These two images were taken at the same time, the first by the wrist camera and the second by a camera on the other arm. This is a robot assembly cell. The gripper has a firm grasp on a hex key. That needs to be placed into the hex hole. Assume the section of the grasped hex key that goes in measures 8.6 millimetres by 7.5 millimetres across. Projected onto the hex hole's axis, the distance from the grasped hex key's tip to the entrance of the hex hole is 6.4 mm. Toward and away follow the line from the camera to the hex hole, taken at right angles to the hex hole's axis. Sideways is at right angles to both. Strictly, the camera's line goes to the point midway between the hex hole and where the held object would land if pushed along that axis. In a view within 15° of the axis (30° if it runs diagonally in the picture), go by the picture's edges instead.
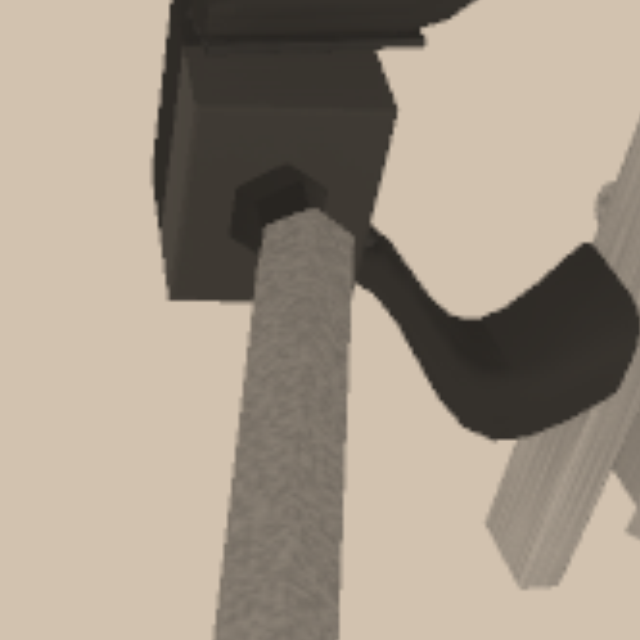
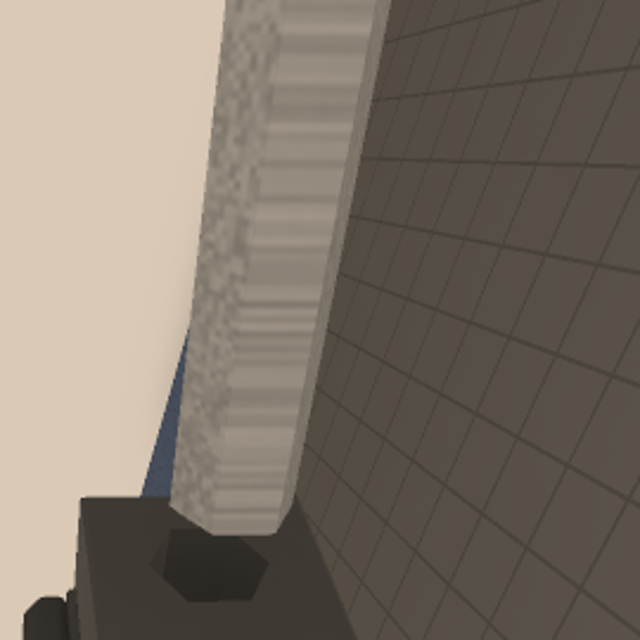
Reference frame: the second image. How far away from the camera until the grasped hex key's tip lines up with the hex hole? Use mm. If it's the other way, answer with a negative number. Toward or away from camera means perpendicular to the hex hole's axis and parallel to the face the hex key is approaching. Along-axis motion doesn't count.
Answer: +1.4
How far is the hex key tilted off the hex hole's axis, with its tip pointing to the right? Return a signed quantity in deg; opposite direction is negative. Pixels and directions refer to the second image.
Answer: +3
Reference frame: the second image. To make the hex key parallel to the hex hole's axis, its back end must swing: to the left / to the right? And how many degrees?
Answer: 3° right
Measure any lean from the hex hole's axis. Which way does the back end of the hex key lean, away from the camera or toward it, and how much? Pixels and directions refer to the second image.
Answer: Away from the camera, 10 degrees.
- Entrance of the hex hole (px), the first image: [277, 213]
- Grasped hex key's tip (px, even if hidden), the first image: [304, 251]
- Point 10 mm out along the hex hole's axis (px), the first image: [292, 275]
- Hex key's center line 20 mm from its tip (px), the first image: [293, 388]
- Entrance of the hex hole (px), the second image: [209, 563]
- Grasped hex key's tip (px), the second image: [229, 511]
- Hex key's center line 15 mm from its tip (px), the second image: [262, 299]
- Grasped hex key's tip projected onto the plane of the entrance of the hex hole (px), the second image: [215, 577]
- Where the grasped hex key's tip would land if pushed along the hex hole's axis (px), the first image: [294, 211]
